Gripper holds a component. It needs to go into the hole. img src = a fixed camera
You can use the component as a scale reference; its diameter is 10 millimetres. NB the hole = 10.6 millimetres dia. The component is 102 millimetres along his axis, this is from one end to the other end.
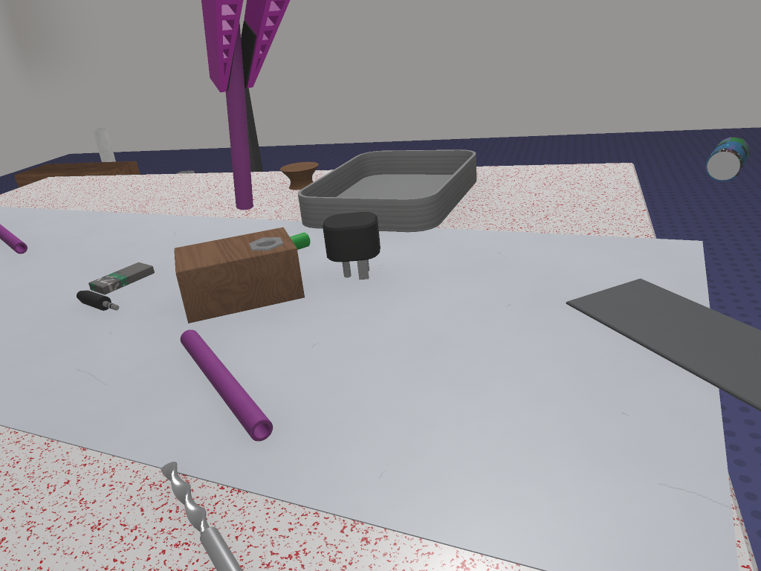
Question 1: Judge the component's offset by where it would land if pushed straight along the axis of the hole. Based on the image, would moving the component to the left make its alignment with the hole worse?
Yes
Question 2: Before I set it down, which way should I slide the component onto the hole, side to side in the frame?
Right
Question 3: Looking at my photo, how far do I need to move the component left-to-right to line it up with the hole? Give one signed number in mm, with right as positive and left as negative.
+8 mm
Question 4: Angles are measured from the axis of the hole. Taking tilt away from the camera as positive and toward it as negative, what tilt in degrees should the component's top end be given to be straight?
+10°
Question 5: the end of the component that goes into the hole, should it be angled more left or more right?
right
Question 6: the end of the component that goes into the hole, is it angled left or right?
left
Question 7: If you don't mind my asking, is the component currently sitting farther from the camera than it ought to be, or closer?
closer
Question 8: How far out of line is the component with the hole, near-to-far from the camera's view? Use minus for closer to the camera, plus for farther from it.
-3 mm
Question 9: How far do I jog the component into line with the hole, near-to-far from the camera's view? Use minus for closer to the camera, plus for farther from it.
+3 mm
